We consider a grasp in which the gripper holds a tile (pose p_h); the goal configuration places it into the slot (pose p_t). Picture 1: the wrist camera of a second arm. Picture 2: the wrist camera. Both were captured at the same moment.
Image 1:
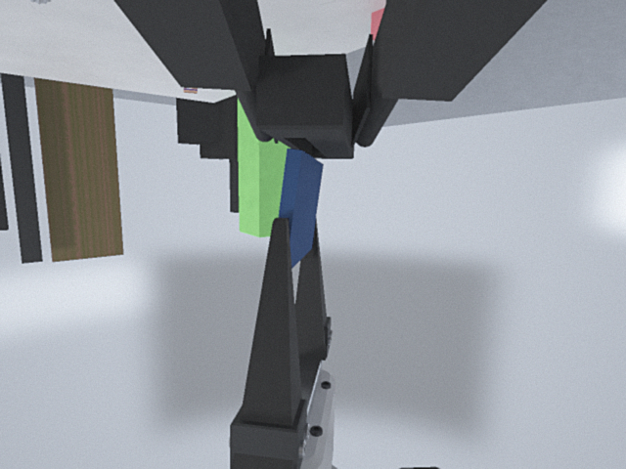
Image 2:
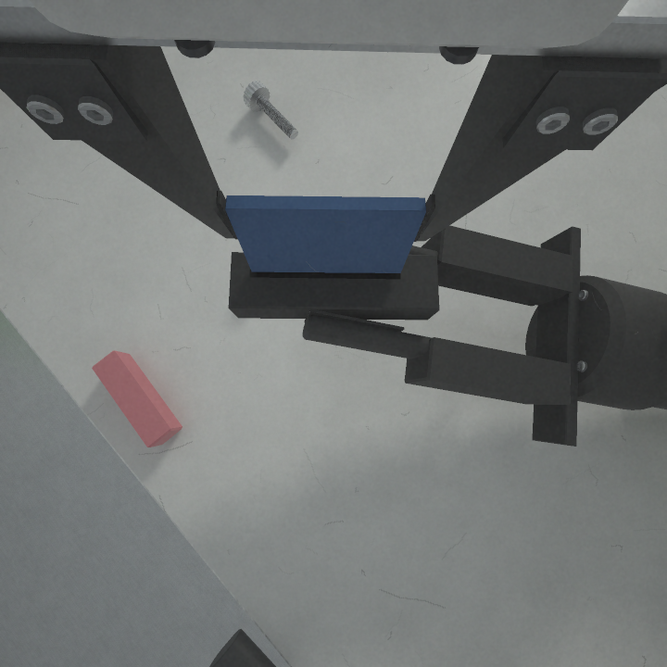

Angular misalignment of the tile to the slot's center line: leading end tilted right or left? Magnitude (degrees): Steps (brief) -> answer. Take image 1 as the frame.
Leading end at (309,157)
30 mm back along its center line: (298,231)
If it were straight, that would be at (307,232)
The difference has a component of 8.3 px left
At about 2.45 px/mm, that's 8.3 / 2.45 = 3.4 mm
Its tail end leans asin(3.4 / 30) = 7° that way, so its leading end points right
Answer: right, 7°
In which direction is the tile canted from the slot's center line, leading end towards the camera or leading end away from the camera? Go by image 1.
towards
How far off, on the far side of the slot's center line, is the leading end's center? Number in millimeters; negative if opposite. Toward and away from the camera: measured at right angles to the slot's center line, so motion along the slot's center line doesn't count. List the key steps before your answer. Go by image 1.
Image 1: leading end at (309,157), slot at (309,149)
Image 2: leading end at (326,267), slot at (325,269)
Let g be the gap along the axis, d the offset away from image 1's camera, and s the offset to the right in image 1
s ≈ 0.0 mm
In image 1 it looks 3.1 mm out along the axis: 0.99 g + 0.12 d = 3.1
In image 2 it looks 0.4 mm across the axis (right is positive): -0.99 d - 0.16 s = 0.4
Solving: g = 3.2 mm, d = -0.4 mm
Answer: -0.4
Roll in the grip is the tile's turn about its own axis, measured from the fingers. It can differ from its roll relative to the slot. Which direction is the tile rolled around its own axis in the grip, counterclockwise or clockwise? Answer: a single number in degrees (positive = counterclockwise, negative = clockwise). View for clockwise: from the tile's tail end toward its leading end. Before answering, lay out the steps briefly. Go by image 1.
Across its leading end, its midline runs from (303,156) to (315,158)
Square in the fingers, that would run from (303,156) to (315,158)
So it's rolled about 0°
Answer: 0
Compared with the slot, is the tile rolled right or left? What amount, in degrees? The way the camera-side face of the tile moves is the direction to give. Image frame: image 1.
0°
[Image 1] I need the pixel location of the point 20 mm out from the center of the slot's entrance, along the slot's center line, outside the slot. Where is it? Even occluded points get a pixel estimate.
(308,200)
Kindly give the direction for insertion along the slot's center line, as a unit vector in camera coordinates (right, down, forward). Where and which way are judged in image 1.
[0.03, -0.99, -0.11]
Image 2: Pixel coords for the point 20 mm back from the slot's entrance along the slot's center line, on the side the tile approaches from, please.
(325,250)
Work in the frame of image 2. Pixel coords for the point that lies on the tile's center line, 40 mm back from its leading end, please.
(326,206)
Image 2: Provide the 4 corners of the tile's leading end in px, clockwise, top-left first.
(252,261), (399,262), (400,273), (251,272)
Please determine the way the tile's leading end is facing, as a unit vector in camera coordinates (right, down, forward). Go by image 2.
[-0.02, 0.29, 0.96]
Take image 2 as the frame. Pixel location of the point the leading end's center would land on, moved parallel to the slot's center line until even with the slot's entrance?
(326,269)
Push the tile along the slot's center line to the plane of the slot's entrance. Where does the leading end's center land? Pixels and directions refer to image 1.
(309,149)
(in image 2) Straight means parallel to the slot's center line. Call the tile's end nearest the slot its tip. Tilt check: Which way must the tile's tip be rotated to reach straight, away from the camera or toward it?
The tip must be rotated 7° away from the camera.
